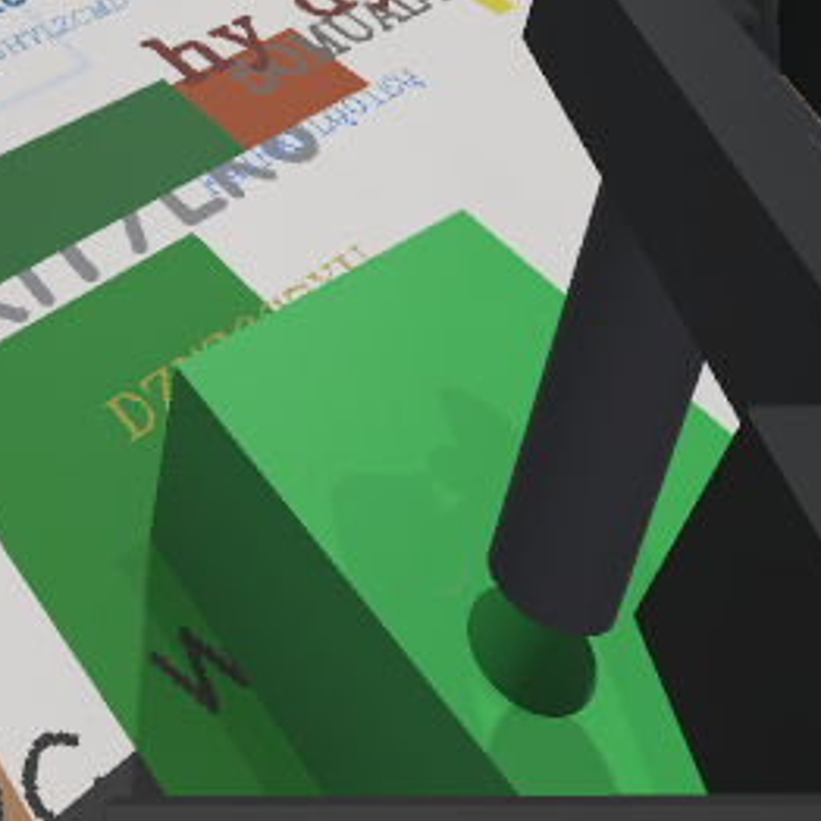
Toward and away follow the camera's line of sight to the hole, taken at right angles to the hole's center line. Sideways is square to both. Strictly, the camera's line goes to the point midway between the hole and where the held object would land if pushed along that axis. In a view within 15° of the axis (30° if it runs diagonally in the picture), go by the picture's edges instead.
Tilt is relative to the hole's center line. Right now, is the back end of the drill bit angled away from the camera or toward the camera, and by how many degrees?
Away from the camera, 18.6 degrees
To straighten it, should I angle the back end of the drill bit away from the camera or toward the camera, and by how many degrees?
Toward the camera, 18.6 degrees
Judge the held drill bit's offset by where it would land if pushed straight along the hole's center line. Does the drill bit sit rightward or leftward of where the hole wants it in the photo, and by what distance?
Leftward, 1 mm
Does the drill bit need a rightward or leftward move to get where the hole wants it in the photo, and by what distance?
Rightward, 1 mm
